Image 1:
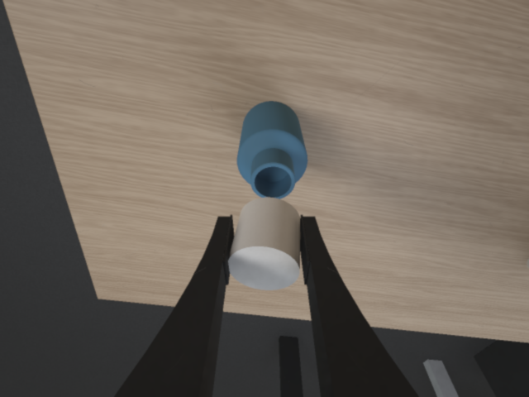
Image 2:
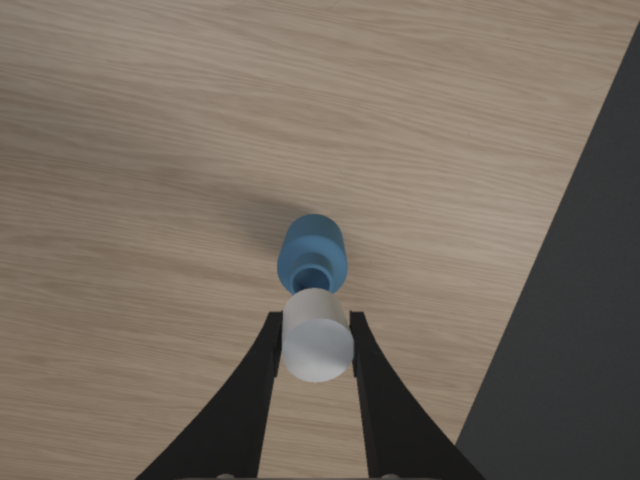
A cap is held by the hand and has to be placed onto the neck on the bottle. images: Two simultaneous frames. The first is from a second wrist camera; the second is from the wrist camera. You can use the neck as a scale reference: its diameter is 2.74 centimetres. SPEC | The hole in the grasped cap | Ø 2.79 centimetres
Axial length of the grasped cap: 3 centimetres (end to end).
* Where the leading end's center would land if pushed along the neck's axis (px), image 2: [314, 285]
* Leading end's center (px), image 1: [269, 220]
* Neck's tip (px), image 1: [272, 182]
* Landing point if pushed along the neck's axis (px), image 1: [269, 182]
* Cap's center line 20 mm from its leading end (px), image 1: [265, 251]
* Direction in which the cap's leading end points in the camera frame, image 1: [0.10, -0.65, 0.76]
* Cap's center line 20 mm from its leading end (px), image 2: [316, 337]
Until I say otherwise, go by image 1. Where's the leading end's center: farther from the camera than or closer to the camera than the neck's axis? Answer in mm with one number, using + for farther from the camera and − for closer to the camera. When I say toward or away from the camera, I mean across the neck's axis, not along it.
-0.2
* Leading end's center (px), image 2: [313, 315]
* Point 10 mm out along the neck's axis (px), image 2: [310, 292]
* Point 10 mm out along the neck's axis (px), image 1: [273, 192]
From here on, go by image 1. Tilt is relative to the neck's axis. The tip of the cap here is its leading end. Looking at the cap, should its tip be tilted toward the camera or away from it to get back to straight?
away
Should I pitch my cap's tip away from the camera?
Yes.
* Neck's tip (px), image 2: [311, 285]
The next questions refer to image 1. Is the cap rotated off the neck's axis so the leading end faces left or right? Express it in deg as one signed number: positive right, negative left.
6
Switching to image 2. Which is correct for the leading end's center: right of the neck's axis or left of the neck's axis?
Right
